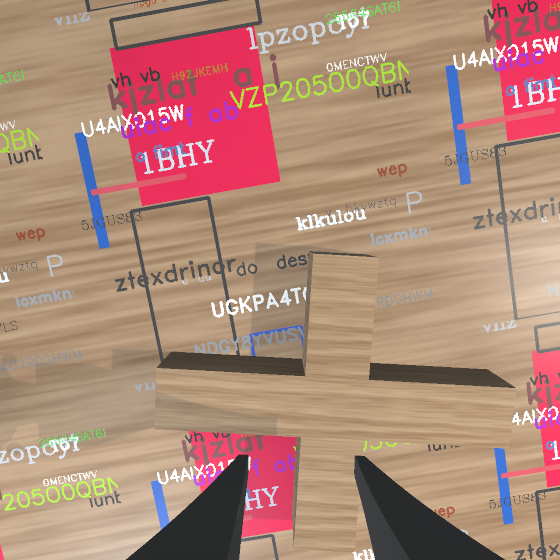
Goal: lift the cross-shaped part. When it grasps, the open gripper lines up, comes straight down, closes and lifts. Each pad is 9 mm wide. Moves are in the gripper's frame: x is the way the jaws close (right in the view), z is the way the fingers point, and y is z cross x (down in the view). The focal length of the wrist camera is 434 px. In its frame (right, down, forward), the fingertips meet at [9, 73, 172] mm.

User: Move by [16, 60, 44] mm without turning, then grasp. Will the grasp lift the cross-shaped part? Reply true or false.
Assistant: true

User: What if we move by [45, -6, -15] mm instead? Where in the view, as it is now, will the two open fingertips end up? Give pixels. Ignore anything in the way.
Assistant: [371, 470] and [488, 472]

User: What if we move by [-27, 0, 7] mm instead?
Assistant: [183, 454] and [285, 455]

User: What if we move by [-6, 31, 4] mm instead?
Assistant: [235, 528] and [337, 530]

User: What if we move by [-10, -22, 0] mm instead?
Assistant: [223, 409] and [331, 410]

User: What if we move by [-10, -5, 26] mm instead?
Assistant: [231, 423] and [323, 424]

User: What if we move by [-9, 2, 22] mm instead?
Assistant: [232, 442] and [325, 443]

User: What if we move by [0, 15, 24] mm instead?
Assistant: [252, 465] and [344, 466]
